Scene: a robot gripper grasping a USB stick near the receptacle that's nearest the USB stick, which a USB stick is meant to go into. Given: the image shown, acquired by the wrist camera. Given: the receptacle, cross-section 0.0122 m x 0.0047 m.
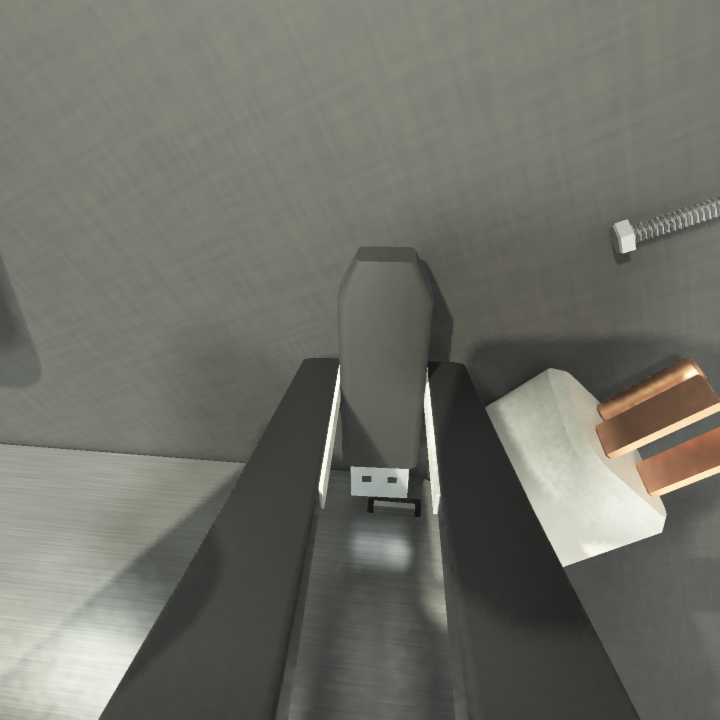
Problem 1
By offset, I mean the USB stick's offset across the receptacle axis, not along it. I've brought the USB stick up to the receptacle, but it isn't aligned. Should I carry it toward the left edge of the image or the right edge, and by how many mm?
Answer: The right edge, 3.5 mm
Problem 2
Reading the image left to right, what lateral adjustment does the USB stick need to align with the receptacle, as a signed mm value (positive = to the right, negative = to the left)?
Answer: +3.5 mm
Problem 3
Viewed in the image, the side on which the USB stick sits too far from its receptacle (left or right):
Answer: Left
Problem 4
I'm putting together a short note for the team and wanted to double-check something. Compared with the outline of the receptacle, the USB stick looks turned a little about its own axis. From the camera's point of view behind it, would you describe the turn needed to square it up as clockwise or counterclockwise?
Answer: Clockwise
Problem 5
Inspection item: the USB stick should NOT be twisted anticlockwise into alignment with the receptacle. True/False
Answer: True
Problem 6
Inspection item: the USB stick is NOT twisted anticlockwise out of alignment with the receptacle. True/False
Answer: False
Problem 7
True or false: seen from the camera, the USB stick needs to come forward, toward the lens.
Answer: False
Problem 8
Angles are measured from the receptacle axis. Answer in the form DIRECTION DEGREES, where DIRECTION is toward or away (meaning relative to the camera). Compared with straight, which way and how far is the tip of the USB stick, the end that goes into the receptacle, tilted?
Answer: toward 3.4
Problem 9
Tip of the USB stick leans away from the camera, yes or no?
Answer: No
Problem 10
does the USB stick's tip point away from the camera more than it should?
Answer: no
